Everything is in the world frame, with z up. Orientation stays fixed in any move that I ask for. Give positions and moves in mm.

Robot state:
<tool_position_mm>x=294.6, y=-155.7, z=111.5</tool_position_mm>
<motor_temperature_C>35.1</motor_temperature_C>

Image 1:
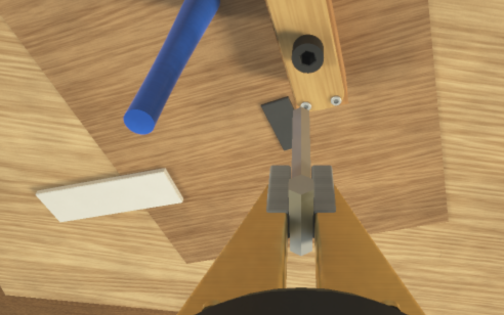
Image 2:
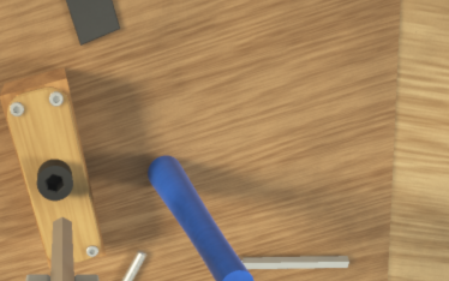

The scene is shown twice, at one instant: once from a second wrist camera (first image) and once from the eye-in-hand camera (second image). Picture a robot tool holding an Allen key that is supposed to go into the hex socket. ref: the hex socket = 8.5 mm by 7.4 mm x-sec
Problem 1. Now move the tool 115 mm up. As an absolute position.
x=294.6, y=-155.7, z=226.5
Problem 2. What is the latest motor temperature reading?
35.1 C
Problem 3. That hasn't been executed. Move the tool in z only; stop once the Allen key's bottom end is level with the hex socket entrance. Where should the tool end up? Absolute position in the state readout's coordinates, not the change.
x=294.6, y=-155.7, z=61.2
